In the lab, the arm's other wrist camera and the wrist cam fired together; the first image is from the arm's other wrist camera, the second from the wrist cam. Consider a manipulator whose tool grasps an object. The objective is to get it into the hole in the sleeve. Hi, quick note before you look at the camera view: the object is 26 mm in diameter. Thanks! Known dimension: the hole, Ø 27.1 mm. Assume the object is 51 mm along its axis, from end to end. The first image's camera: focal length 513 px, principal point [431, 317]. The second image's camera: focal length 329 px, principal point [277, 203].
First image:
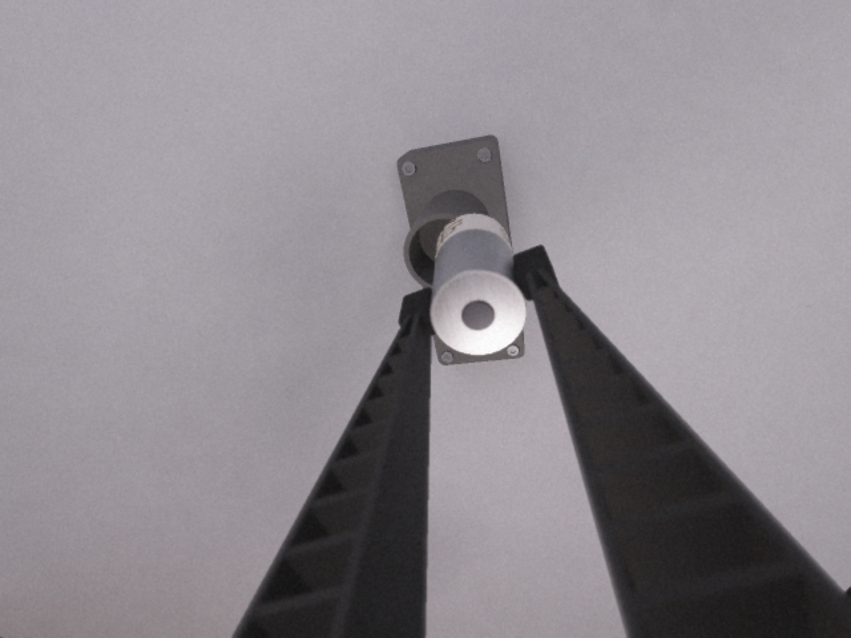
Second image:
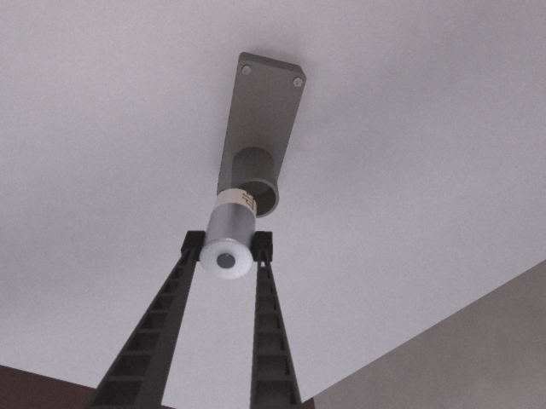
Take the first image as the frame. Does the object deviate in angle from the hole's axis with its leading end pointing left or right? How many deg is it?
6° left
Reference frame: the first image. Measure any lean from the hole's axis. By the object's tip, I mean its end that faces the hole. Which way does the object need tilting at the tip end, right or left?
Right
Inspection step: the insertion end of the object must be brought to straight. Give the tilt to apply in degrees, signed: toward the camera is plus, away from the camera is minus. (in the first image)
-2°
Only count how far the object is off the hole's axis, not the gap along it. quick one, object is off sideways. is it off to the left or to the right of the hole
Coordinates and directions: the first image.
to the right
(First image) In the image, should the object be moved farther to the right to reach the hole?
No
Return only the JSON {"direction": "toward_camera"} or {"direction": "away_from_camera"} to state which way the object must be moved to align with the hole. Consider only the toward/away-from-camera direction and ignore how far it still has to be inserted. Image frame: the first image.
{"direction": "away_from_camera"}
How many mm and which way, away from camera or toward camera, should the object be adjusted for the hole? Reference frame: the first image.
7.5 mm away from the camera.
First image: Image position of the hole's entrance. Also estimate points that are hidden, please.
[444, 254]
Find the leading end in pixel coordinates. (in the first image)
[473, 248]
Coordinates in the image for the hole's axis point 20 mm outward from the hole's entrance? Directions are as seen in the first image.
[437, 272]
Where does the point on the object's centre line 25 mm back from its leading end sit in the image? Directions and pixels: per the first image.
[475, 277]
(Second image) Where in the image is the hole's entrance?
[254, 199]
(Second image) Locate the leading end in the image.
[235, 206]
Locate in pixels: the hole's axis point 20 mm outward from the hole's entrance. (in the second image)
[255, 218]
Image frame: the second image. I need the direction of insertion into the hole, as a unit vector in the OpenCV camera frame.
[-0.08, -0.59, 0.81]
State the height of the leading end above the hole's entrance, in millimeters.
7.4
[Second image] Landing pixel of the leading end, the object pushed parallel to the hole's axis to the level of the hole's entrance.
[235, 199]
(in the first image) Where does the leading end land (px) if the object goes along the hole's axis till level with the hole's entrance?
[474, 242]
